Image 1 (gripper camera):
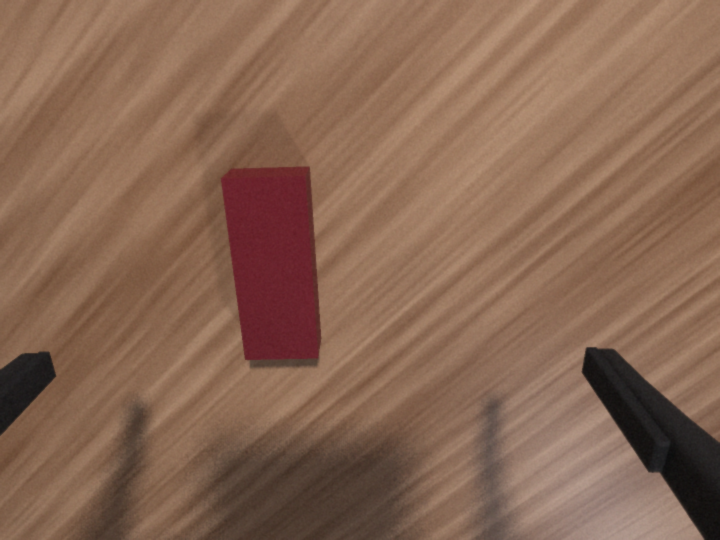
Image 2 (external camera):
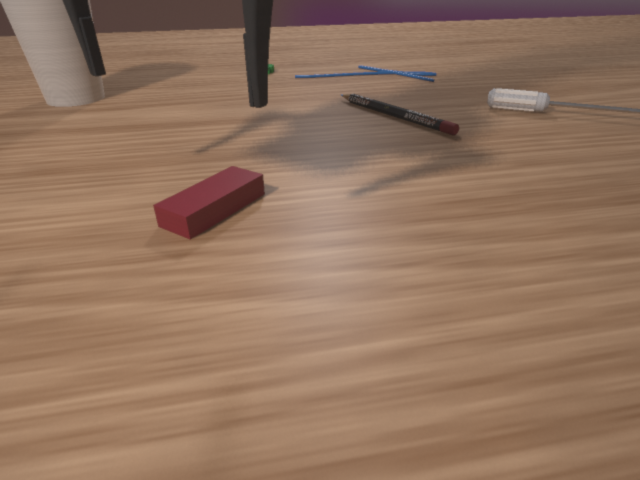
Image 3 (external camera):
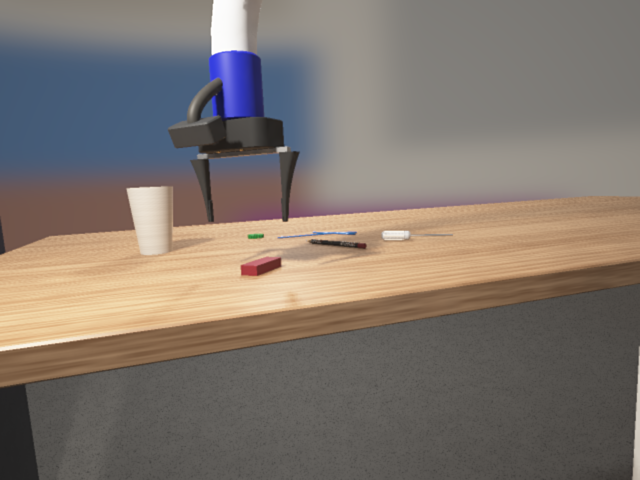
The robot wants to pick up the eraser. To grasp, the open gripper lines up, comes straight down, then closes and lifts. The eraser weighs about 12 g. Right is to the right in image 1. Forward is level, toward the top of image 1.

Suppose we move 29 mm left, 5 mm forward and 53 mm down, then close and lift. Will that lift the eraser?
Yes.

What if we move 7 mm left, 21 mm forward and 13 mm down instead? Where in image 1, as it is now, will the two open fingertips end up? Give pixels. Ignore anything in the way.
(33, 243) and (541, 238)

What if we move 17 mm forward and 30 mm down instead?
(105, 234) and (546, 229)

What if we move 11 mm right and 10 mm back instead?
(117, 402) and (628, 399)

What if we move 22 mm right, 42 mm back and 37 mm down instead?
(227, 416) and (585, 414)

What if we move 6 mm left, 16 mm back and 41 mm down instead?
(124, 330) and (497, 327)
